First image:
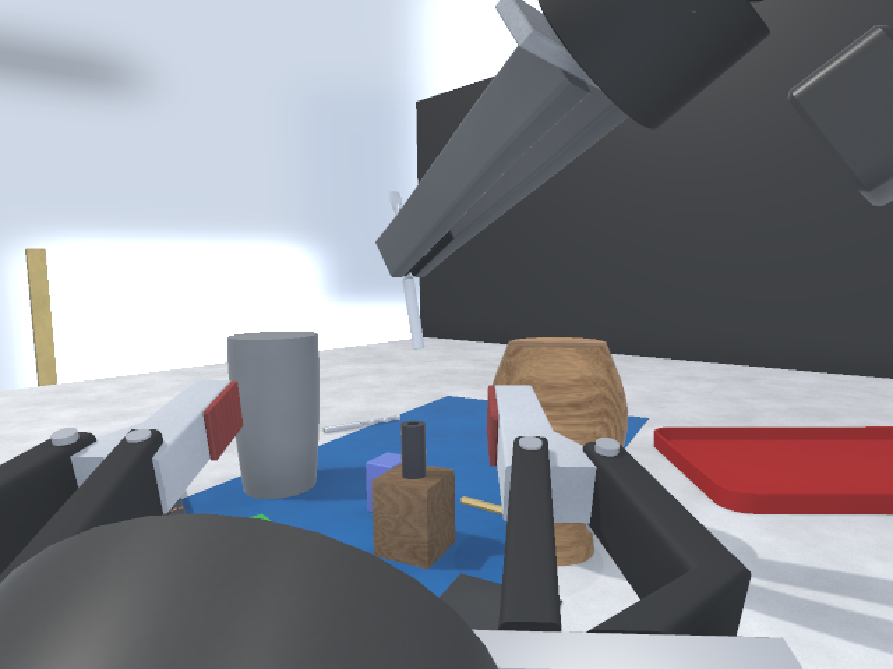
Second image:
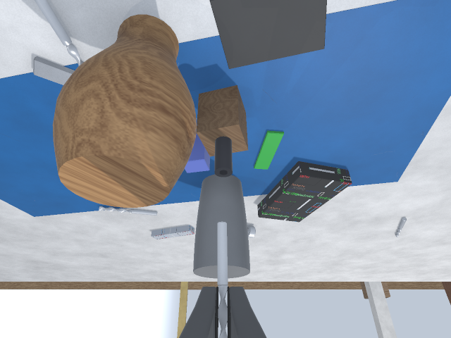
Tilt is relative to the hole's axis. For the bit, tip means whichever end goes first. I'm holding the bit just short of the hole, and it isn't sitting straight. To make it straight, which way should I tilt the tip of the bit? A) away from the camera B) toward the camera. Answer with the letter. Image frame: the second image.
A
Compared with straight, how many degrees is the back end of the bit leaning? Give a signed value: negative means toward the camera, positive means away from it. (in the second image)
+10.3°
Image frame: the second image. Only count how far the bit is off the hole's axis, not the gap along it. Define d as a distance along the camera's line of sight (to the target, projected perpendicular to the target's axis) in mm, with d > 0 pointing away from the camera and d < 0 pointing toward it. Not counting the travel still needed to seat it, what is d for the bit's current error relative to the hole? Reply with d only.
-4.3
